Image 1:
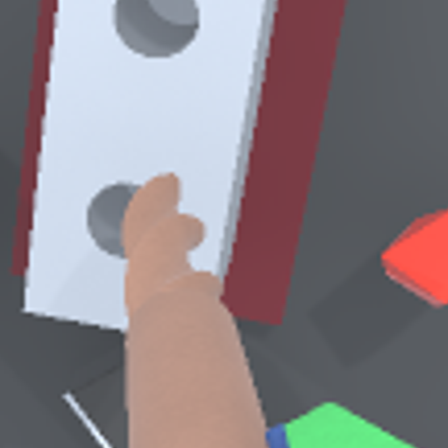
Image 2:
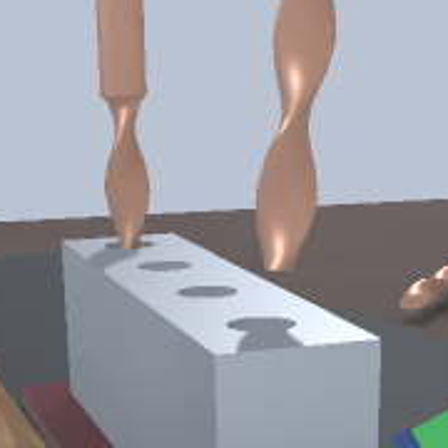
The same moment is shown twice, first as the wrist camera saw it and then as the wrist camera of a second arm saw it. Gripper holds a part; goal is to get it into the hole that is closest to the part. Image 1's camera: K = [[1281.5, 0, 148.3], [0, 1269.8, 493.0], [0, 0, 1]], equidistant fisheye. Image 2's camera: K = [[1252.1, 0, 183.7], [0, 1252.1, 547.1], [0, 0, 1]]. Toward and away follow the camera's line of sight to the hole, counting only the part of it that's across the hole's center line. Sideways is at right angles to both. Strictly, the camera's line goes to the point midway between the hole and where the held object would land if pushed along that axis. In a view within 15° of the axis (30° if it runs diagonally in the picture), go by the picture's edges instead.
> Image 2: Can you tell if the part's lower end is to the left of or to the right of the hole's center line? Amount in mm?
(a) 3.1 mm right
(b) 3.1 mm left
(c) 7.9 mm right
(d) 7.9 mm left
a
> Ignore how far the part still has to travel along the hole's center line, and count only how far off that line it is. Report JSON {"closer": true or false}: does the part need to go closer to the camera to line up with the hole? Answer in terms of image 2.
{"closer": true}
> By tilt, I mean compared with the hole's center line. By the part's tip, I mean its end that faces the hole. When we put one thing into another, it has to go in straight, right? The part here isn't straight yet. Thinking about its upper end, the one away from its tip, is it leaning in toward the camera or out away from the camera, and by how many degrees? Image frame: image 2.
Out away from the camera, 11.0 degrees.
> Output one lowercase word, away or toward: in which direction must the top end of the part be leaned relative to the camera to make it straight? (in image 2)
toward
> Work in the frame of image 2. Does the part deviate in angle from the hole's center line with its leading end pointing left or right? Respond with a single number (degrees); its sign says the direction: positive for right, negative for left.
-6.5
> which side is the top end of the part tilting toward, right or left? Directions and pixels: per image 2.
right
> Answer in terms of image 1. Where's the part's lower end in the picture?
(159, 207)
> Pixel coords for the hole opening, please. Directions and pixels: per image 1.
(126, 221)
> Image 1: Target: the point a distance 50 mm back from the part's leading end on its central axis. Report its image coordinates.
(175, 303)
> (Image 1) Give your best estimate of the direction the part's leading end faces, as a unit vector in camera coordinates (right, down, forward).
[-0.03, -0.42, 0.91]
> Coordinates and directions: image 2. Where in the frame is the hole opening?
(261, 324)
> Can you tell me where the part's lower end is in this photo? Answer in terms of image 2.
(278, 271)
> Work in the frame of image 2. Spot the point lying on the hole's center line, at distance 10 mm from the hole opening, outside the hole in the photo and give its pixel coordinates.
(261, 267)
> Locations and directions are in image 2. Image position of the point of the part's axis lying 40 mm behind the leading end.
(304, 39)
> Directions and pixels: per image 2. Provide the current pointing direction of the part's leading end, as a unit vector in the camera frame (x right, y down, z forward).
[-0.10, 0.97, 0.21]
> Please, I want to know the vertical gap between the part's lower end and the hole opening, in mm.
8.0 mm
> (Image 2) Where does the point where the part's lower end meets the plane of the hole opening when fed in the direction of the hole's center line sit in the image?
(278, 314)
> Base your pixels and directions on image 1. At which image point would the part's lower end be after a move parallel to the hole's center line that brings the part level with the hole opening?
(167, 190)
